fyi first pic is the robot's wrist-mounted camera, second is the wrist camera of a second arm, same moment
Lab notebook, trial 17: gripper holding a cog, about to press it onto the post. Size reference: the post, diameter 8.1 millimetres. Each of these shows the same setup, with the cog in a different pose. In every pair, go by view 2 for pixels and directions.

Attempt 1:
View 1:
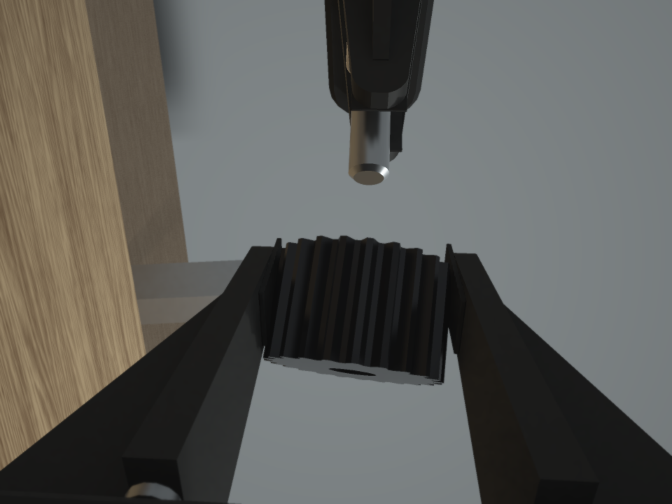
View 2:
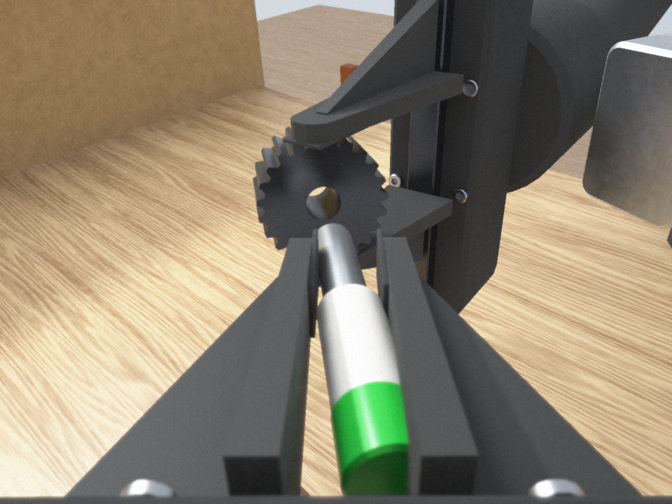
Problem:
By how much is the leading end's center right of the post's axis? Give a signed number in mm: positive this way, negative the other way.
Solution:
+0.1
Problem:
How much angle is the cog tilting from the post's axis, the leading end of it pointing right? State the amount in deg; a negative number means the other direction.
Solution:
+4
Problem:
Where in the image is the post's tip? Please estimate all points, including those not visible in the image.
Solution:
[331, 238]
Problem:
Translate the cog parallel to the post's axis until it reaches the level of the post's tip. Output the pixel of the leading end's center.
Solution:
[332, 238]

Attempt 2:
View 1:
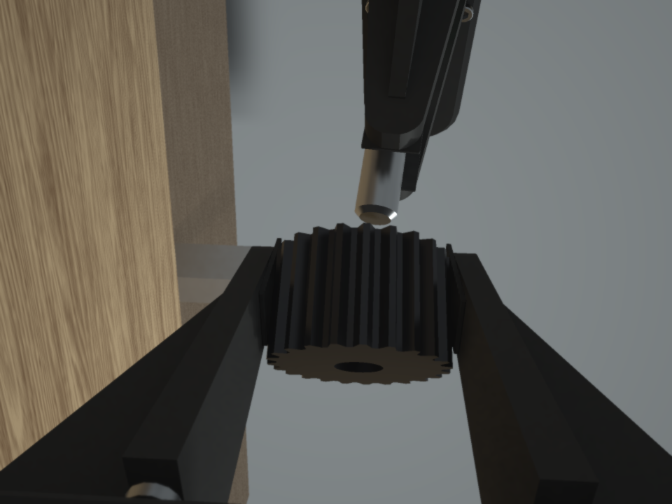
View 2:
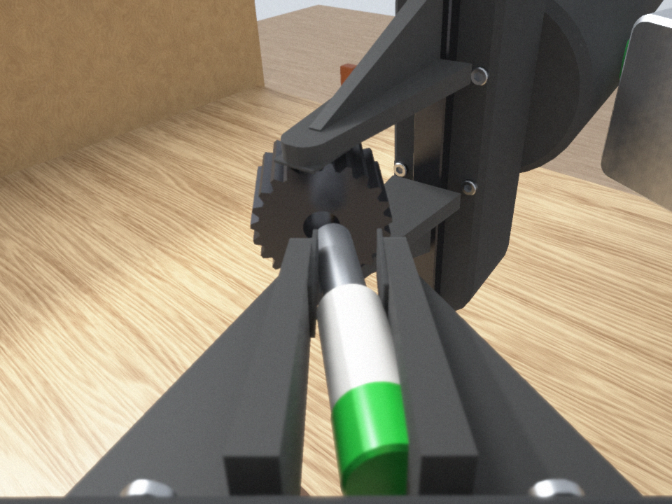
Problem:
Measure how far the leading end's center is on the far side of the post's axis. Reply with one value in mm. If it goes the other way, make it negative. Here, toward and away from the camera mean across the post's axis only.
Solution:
+1.0
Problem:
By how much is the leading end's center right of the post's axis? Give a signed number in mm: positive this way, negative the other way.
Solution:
-1.6
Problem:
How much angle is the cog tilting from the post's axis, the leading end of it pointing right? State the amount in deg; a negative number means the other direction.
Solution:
-5
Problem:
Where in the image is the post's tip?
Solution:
[331, 238]
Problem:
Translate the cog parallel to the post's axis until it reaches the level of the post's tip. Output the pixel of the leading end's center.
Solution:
[325, 244]

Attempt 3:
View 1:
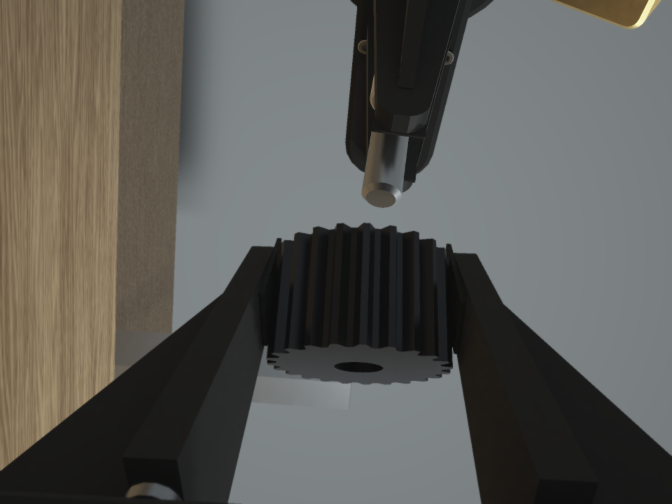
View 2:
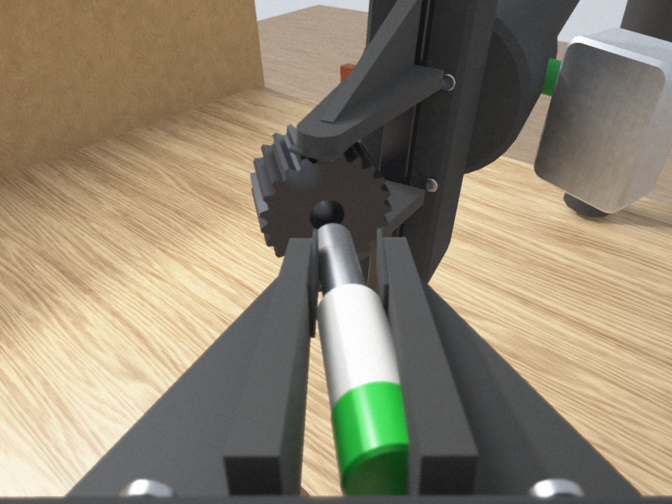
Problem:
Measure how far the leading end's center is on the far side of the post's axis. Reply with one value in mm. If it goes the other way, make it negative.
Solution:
+1.8
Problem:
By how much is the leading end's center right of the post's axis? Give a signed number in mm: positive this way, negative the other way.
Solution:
+0.2
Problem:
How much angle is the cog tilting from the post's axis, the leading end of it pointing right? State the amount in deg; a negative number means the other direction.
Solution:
+5
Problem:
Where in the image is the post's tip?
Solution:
[331, 238]
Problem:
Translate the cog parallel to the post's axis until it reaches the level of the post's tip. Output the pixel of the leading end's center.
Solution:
[334, 245]

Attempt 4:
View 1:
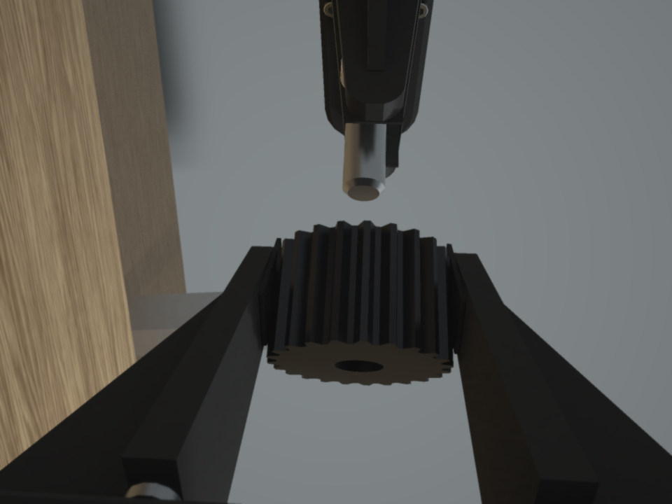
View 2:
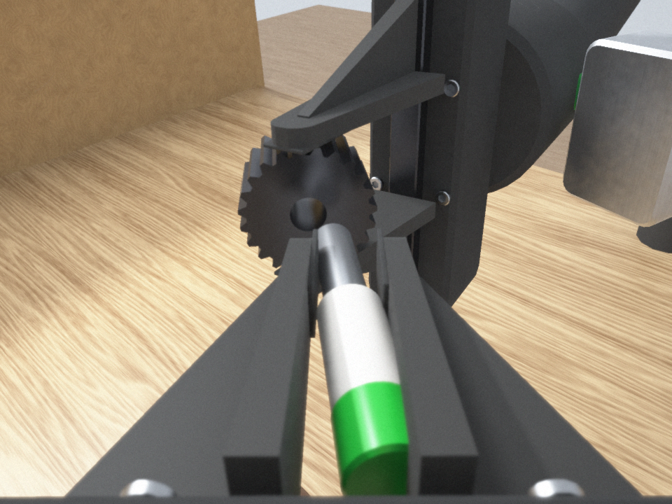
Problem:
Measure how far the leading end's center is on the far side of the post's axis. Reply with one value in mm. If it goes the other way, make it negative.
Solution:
-0.9
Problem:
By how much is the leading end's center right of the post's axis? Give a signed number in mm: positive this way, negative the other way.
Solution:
-3.9
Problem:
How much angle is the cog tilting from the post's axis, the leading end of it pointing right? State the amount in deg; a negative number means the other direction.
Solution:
-1
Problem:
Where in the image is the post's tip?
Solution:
[331, 238]
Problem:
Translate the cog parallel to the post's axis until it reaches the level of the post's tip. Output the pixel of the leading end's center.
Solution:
[312, 238]

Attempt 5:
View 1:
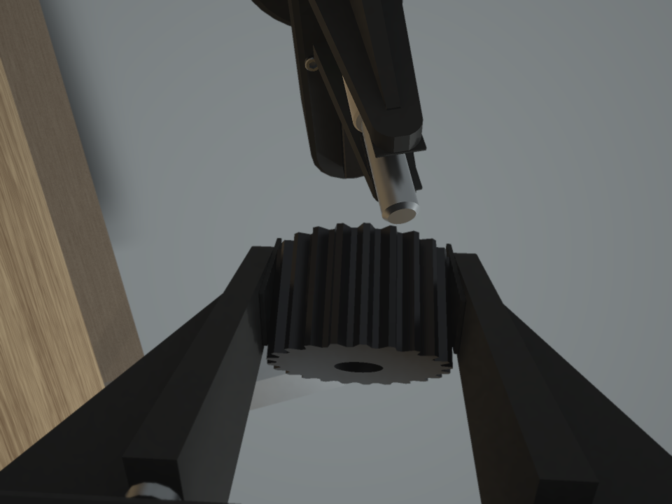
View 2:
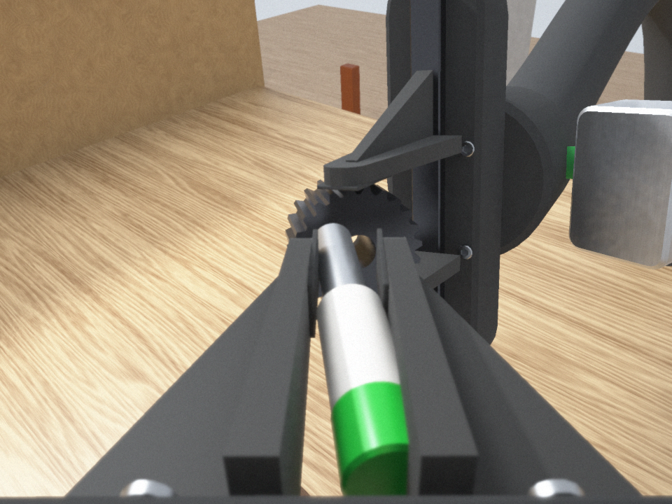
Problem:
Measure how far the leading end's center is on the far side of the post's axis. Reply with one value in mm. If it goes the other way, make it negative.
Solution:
+12.3
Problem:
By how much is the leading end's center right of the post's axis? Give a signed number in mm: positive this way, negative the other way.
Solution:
+5.0
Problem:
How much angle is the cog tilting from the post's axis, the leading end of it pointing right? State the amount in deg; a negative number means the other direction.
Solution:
+7
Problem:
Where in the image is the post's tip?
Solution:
[331, 238]
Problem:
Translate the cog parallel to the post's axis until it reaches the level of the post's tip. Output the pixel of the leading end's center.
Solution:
[367, 279]

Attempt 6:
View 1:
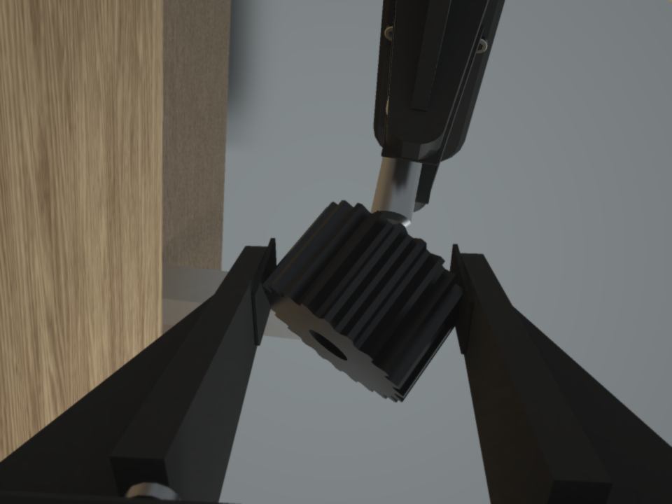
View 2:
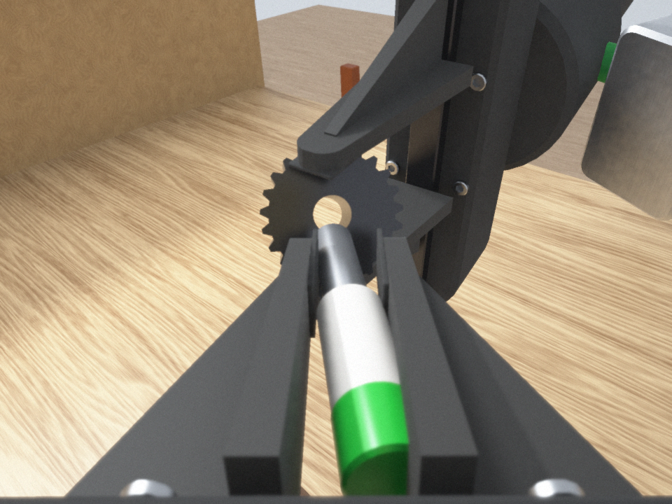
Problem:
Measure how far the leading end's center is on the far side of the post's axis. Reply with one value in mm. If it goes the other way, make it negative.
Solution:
-1.8
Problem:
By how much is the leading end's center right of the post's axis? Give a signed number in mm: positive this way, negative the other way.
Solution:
+1.4
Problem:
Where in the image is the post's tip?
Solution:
[331, 238]
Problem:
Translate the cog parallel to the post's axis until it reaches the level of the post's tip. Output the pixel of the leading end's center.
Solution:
[336, 229]
